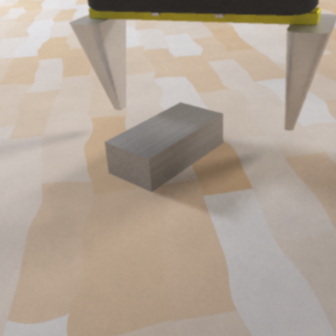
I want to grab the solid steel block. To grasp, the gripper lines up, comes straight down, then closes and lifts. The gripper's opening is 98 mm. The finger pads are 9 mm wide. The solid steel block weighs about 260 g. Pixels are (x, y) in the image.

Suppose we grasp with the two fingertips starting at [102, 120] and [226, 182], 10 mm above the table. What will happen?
It's held firmly, and lifts cleanly.
